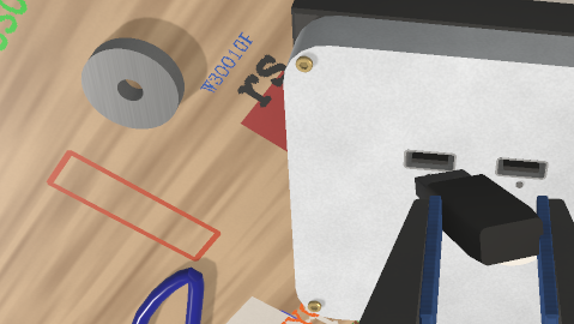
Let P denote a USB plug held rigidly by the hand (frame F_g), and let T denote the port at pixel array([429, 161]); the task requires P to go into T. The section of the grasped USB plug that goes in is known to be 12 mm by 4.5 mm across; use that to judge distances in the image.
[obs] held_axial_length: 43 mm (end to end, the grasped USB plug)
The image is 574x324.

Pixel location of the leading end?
(439, 181)

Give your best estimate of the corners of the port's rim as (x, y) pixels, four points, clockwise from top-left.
(406, 151), (454, 155), (453, 170), (405, 166)

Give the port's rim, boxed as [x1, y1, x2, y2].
[405, 151, 454, 170]

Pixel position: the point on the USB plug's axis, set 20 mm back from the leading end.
(469, 206)

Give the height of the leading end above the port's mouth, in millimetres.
25.4

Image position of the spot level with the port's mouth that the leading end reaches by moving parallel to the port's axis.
(445, 119)

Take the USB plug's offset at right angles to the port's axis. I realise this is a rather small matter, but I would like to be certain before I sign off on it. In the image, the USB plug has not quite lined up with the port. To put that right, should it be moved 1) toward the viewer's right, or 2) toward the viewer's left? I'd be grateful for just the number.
2

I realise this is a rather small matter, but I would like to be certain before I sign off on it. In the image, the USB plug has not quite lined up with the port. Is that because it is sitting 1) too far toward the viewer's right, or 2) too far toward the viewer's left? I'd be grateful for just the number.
1

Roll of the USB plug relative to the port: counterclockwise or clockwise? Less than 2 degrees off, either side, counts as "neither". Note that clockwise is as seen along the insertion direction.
Counterclockwise

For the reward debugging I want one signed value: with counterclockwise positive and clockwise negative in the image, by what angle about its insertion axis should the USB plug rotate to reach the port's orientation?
-4.9°

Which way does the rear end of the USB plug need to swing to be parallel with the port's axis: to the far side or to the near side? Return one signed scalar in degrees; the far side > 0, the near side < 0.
24.9

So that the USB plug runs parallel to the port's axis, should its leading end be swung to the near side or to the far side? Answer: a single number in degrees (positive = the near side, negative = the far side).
24.9

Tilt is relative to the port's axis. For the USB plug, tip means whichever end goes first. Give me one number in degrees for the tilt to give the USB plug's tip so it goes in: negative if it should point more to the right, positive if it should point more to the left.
-19.7°

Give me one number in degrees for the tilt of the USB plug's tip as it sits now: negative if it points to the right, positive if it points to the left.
+19.7°

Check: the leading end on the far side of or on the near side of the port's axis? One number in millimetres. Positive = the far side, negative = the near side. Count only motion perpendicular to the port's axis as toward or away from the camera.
-13.7

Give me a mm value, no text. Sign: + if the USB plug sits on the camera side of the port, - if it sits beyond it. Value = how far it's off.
13.7

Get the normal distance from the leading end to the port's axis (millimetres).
14.1
